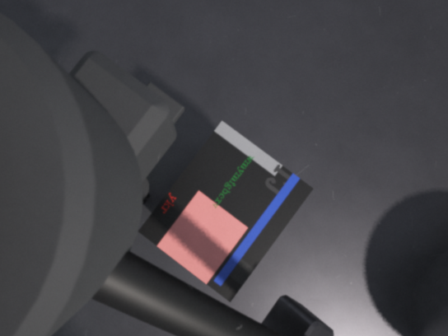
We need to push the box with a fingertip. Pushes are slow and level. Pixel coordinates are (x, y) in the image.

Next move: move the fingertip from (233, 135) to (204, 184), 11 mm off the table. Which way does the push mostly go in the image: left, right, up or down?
down

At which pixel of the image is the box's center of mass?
(219, 207)

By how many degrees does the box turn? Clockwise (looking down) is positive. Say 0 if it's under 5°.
-22
